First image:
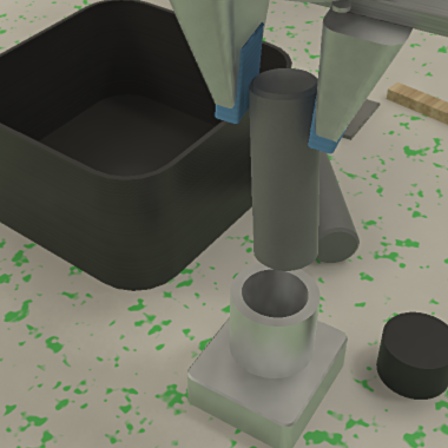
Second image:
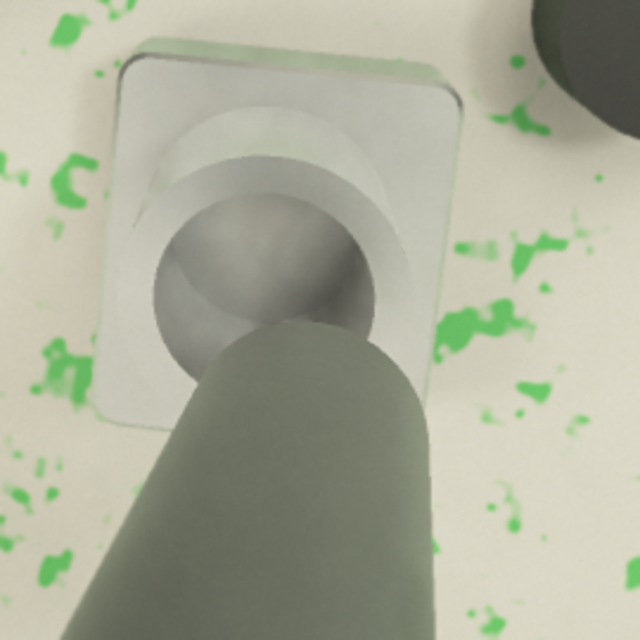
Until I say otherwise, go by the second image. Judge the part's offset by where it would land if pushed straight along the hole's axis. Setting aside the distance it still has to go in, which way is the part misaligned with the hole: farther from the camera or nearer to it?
Farther
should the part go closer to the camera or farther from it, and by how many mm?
closer to the camera, 4 mm
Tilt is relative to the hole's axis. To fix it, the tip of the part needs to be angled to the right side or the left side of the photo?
It needs to be angled to the left side.
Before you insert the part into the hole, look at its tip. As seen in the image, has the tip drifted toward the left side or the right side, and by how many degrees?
The right side, 6 degrees
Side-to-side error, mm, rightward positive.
4 mm
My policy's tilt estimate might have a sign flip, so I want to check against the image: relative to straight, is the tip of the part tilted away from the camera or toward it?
The tip is tilted away from the camera.
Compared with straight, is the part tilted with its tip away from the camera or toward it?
It's tilted with its tip away from the camera.
